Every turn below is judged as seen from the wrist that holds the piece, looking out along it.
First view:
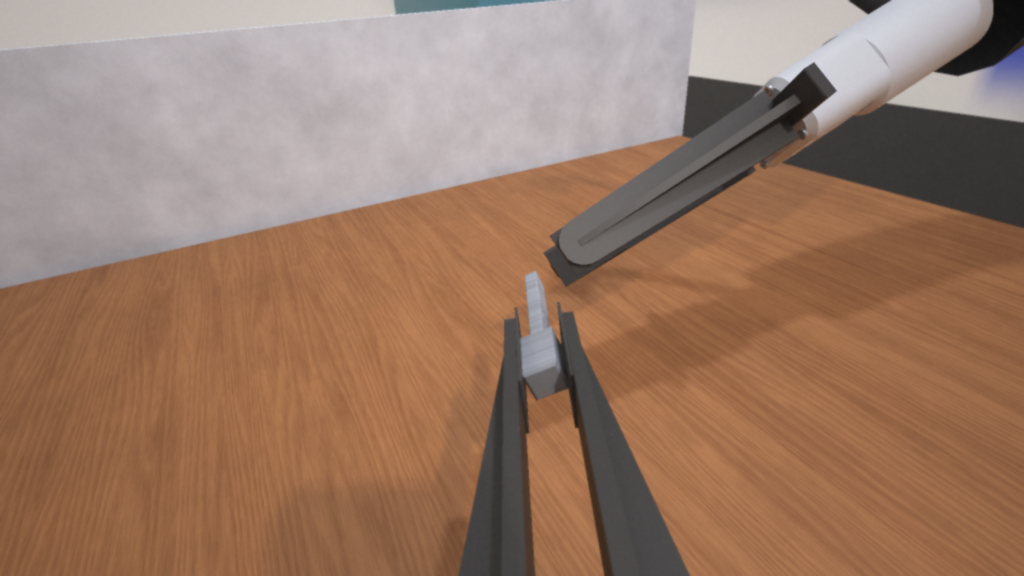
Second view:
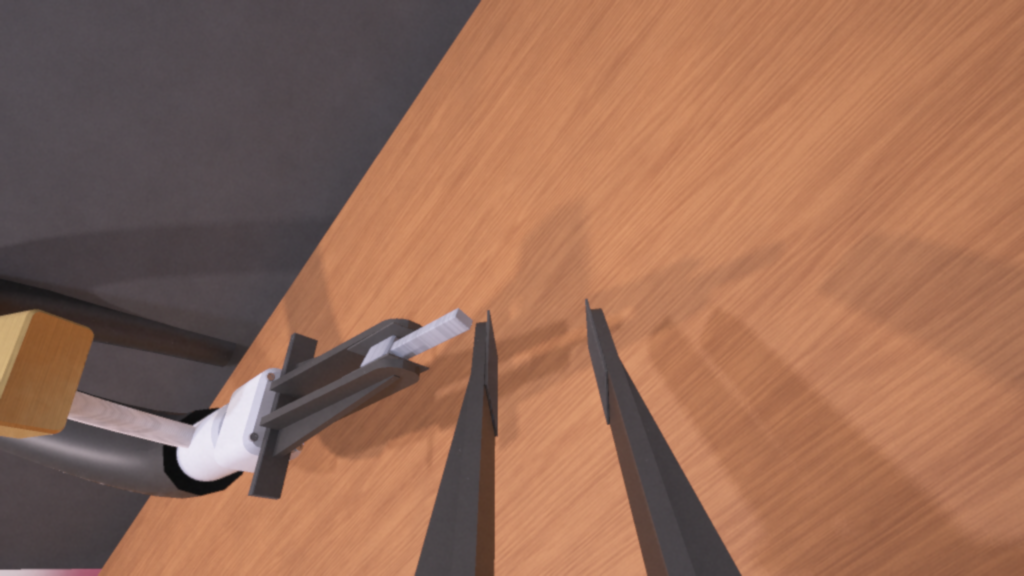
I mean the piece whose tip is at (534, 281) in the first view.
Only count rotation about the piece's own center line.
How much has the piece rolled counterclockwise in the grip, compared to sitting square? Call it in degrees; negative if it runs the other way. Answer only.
+18
